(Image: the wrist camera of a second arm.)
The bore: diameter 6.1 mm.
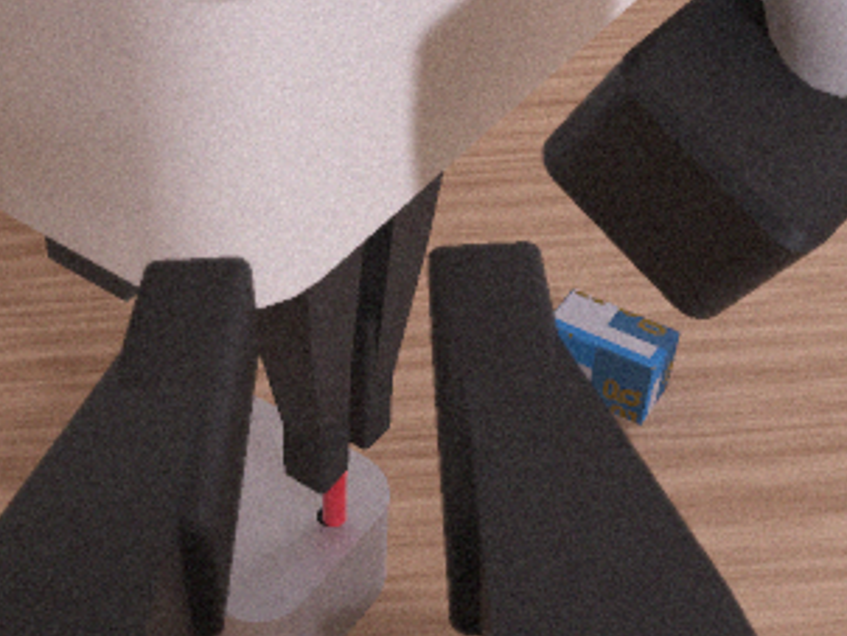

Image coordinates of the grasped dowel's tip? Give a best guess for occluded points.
(334, 518)
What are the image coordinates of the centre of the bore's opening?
(330, 516)
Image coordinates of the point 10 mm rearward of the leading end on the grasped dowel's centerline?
(334, 489)
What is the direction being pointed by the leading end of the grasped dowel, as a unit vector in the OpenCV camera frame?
[0.05, 0.75, 0.66]
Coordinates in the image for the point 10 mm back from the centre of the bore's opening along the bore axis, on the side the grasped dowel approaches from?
(330, 486)
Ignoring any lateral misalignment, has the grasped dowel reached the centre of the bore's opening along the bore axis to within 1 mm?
Yes
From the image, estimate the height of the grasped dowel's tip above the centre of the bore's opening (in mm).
0.2 mm
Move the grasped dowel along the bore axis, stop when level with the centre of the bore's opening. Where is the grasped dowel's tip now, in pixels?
(334, 519)
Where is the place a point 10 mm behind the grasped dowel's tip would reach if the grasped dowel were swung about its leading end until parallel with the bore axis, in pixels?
(334, 489)
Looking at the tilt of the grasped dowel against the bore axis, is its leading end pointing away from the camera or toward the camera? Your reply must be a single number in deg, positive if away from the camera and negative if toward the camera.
0
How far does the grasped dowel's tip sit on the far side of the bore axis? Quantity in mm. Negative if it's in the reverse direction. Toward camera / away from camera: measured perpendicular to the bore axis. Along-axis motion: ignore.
-0.9
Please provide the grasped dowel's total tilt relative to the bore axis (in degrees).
0 degrees
